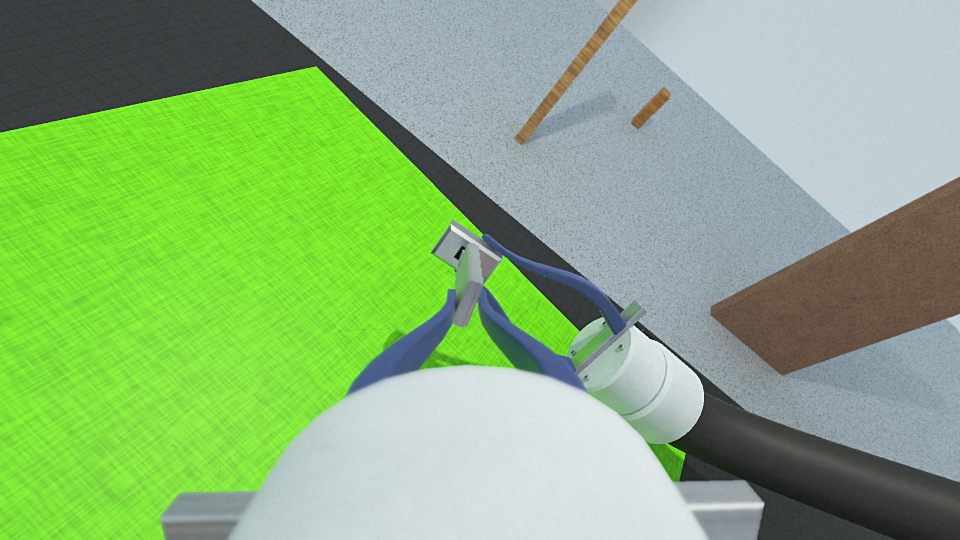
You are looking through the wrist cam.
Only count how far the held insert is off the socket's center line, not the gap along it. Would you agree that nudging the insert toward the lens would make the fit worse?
Yes
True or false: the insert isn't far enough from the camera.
True
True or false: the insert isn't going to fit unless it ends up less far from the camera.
False
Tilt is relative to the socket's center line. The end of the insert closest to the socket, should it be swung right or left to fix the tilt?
It should be swung right.
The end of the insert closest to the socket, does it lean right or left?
It leans left.
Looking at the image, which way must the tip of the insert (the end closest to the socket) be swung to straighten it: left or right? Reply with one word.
right
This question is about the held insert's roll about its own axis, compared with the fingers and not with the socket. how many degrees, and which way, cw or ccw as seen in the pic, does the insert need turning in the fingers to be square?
21.6° ccw
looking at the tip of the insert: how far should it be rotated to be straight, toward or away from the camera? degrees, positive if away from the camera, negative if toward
-5.3°
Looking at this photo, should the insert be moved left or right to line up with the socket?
It should be moved left.
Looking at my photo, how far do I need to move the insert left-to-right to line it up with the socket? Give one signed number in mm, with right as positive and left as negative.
-2.0 mm
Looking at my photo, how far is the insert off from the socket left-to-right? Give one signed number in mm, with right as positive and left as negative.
+2.0 mm
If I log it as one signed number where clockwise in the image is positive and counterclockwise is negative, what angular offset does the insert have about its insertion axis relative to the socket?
-13.2°
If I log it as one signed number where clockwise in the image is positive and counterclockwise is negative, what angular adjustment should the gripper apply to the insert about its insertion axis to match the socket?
13.2°
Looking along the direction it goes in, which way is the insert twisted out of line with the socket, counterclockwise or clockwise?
It's twisted 13.2° counterclockwise out of line.
